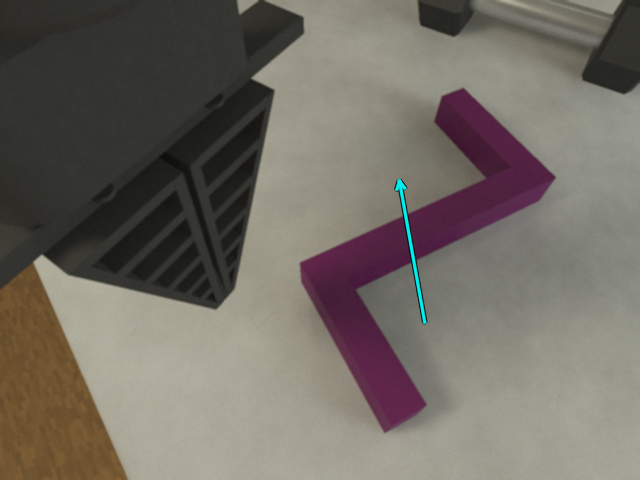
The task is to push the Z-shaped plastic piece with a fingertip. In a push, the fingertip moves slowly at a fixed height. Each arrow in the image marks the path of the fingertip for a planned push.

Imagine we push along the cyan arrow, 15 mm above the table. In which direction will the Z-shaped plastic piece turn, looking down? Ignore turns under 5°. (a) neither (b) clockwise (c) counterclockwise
b
